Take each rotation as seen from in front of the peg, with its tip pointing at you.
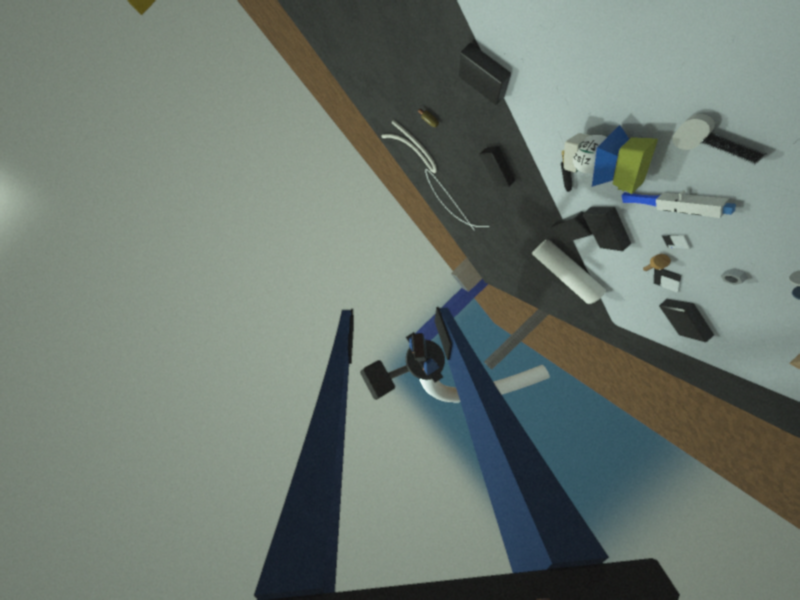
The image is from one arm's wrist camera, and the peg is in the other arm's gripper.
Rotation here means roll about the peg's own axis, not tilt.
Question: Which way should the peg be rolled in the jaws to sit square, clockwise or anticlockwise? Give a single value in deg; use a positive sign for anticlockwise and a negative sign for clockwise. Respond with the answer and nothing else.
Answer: 27.6
